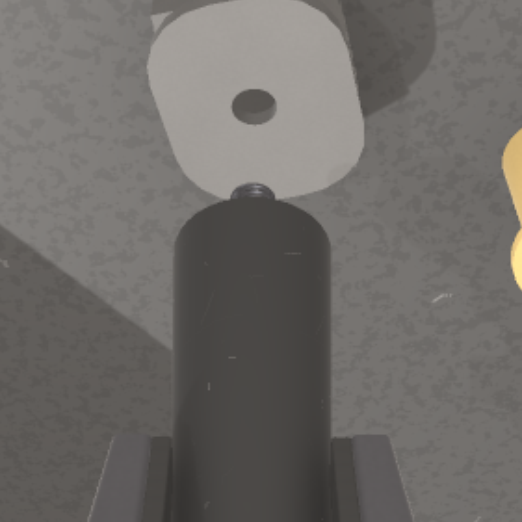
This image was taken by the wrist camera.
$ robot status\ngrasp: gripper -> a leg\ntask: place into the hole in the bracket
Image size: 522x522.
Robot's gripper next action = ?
It's lined up and straight, so push it straight in.
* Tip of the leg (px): (252, 198)
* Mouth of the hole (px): (254, 107)
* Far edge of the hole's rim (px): (254, 124)
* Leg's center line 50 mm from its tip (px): (251, 476)
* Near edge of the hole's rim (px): (254, 88)
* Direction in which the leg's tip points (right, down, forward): [0.00, -0.54, 0.84]
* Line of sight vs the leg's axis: 43°
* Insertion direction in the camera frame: [0.00, -0.54, 0.84]
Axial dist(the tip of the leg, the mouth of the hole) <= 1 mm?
No
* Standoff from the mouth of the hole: 25 mm
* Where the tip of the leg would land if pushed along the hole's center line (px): (253, 106)
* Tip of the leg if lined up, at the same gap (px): (254, 199)
